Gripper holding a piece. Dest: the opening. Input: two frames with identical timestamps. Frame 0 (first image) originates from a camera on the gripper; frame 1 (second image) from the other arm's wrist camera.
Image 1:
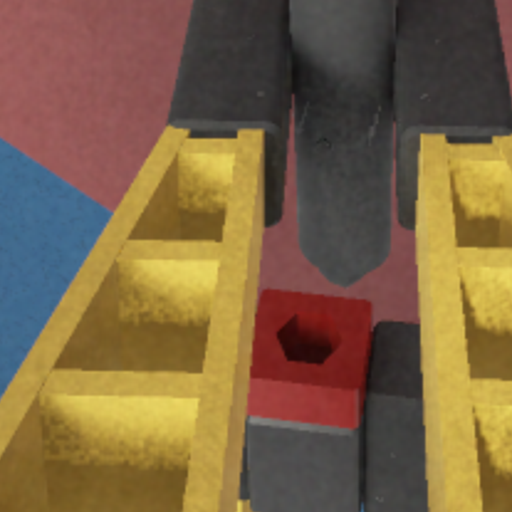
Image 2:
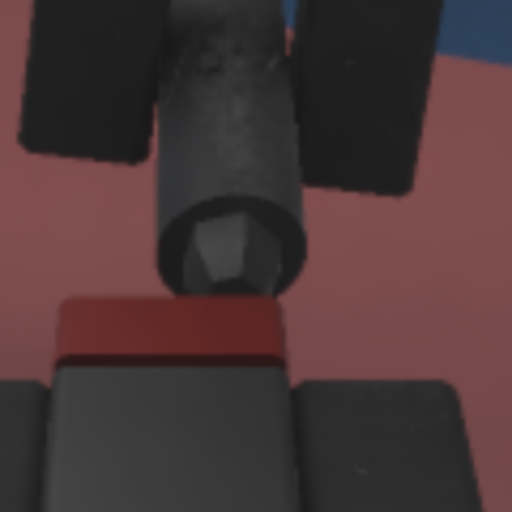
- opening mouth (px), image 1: (309, 337)
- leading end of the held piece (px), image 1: (344, 274)
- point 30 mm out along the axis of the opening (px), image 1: (305, 121)
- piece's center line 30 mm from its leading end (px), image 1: (343, 53)
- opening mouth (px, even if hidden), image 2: (170, 386)
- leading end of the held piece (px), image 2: (233, 299)
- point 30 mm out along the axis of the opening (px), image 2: (170, 150)
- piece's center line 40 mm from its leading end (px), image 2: (220, 8)
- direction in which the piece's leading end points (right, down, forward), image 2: [0.00, 0.45, -0.89]
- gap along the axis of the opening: 10.0 mm
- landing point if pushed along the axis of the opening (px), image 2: (237, 388)
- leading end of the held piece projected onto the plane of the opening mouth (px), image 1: (344, 340)

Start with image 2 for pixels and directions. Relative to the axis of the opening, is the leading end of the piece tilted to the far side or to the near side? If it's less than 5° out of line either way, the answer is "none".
none

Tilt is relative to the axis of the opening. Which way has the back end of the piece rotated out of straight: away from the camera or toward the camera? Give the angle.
Toward the camera, 3°

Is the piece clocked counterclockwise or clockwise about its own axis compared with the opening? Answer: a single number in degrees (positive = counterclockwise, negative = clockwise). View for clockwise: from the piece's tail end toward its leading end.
-15

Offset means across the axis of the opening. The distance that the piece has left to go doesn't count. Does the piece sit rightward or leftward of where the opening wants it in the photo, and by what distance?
Rightward, 3.7 mm

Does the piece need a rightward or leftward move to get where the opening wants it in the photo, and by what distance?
Leftward, 3.7 mm

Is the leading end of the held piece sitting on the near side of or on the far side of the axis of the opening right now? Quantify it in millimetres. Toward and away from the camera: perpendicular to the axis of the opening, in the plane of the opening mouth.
far side, 0.2 mm
